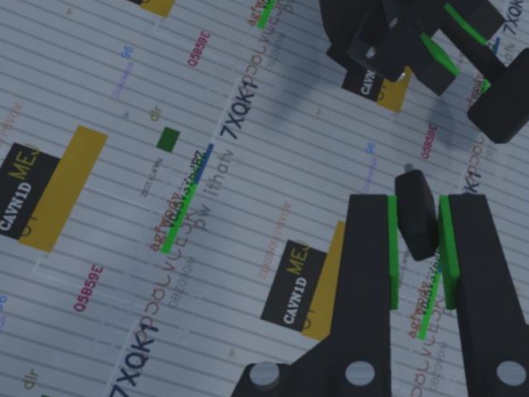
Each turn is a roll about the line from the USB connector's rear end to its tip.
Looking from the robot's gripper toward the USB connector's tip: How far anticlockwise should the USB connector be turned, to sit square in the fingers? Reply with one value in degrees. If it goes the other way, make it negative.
-23
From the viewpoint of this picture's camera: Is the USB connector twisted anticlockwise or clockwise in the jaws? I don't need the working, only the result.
anticlockwise
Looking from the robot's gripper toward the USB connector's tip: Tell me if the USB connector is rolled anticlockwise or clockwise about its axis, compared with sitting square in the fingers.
anticlockwise
